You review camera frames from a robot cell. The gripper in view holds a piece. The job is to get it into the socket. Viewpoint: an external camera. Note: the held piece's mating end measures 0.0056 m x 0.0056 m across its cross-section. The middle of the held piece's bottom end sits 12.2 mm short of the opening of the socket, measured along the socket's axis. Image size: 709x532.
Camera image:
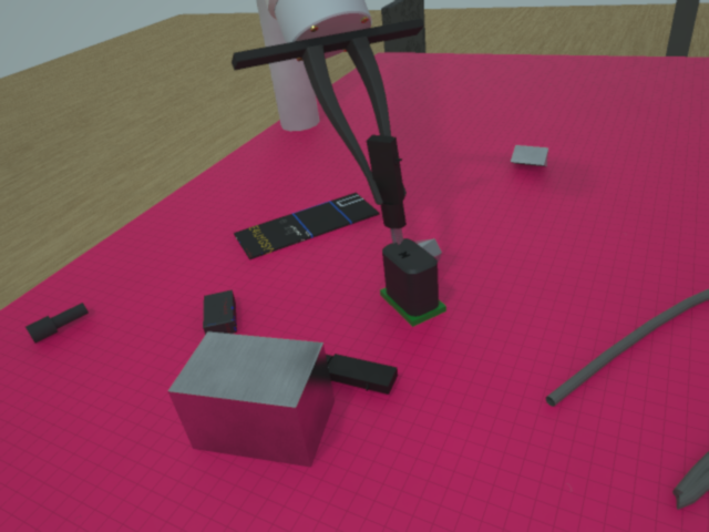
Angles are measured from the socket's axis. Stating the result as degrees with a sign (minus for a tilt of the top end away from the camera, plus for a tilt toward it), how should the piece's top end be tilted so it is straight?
-3.7°
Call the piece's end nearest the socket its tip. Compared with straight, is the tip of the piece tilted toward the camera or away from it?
The tip is tilted 3.7° away from the camera.
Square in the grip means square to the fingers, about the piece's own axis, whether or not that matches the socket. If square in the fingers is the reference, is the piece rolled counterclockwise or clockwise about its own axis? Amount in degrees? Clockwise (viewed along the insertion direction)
Hard to tell from this view: somewhere between 4.0° counterclockwise and 60.0° counterclockwise. I'd look again from closer, or from another side.
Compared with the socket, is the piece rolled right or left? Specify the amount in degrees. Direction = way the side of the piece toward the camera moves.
Unclear from this view: somewhere between 4.0° right and 60.0° right. I'd look again from closer, or from another side.
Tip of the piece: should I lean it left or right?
Left.
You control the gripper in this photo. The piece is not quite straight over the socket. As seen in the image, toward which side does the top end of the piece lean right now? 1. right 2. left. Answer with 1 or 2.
2
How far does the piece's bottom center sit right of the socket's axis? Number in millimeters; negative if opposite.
-4
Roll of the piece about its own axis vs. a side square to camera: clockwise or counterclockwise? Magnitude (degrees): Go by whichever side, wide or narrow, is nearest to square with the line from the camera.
Unclear from this view: somewhere between 40.0° clockwise and 16.0° counterclockwise. I'd look again from closer, or from another side.
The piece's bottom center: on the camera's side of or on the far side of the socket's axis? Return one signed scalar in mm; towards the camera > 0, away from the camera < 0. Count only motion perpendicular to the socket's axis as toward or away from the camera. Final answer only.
2
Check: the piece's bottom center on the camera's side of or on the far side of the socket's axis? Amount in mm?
Camera's side, 2 mm
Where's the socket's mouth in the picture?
(404,254)
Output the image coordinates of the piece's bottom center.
(397,241)
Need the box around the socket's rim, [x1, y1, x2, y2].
[398, 251, 410, 258]
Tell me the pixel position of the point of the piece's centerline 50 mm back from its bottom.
(387,175)
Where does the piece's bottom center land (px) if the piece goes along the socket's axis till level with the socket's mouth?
(399,256)
